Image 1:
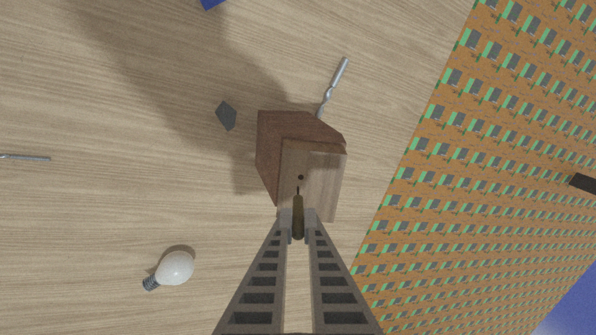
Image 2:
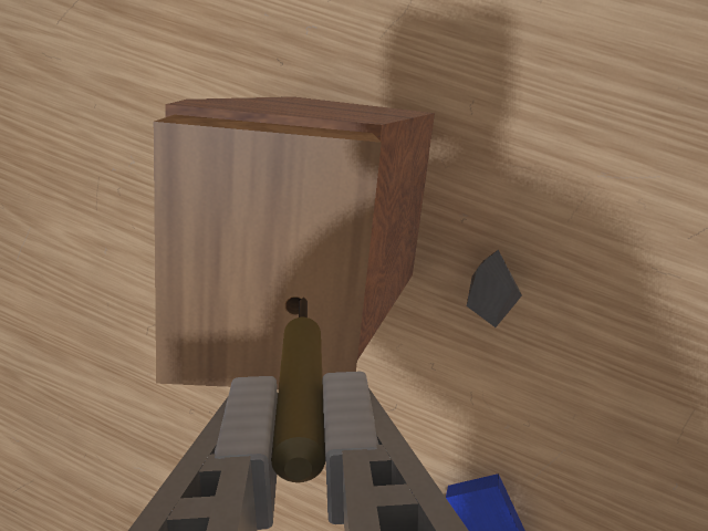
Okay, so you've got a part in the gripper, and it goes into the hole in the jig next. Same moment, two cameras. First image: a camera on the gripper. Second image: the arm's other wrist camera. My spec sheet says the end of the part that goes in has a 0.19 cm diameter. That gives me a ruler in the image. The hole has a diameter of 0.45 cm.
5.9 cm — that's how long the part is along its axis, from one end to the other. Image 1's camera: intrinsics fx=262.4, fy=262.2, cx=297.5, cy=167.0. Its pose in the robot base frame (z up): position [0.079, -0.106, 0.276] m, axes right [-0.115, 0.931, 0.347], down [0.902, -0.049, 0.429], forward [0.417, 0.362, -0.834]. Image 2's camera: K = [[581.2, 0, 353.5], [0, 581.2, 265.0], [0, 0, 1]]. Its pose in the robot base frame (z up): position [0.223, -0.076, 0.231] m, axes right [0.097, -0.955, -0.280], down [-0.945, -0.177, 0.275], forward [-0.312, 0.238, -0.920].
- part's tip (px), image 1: x=297, y=185
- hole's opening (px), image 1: x=300, y=177
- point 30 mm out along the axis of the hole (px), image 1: x=301, y=197
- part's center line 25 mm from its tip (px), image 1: x=297, y=203
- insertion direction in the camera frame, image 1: [0.00, -0.42, 0.91]
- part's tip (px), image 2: x=303, y=297
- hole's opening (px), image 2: x=295, y=306
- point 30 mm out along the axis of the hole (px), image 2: x=291, y=368
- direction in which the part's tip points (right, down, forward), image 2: [-0.07, -0.32, 0.94]
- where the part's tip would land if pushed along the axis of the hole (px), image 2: x=303, y=288
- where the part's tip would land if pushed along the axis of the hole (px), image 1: x=297, y=182

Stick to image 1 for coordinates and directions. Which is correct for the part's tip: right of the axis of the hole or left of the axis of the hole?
left

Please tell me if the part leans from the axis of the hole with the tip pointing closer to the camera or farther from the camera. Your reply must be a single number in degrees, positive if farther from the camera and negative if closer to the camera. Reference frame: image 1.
0

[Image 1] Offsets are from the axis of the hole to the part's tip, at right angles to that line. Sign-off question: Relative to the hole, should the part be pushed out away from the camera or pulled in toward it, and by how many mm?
In toward the camera, 4.3 mm

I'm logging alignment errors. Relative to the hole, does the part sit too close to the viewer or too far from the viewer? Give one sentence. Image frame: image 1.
It sits too far from the viewer.

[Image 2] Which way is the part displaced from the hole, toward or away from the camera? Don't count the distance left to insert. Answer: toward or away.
toward
